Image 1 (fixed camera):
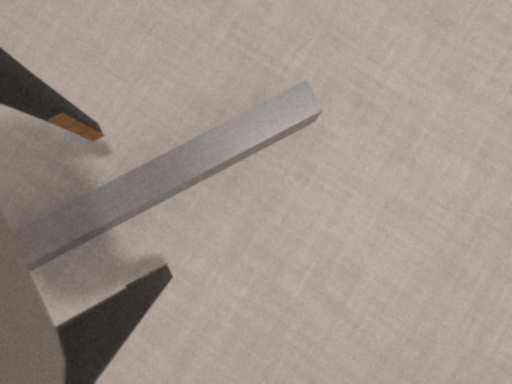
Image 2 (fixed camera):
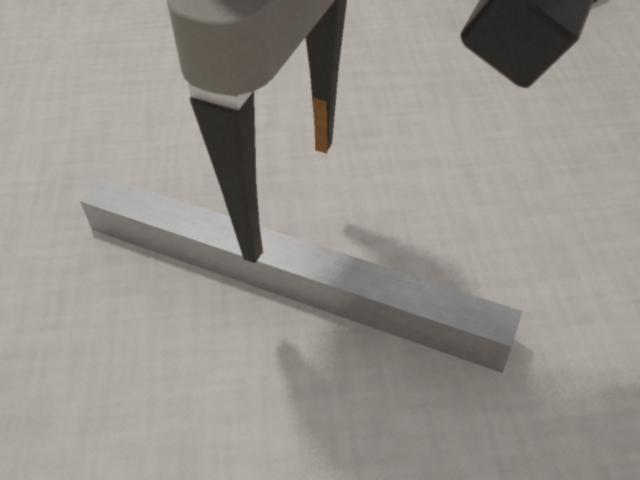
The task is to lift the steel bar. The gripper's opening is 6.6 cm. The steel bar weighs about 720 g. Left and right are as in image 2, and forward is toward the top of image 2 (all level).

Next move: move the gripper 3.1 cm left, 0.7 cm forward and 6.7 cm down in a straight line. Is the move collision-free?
No.
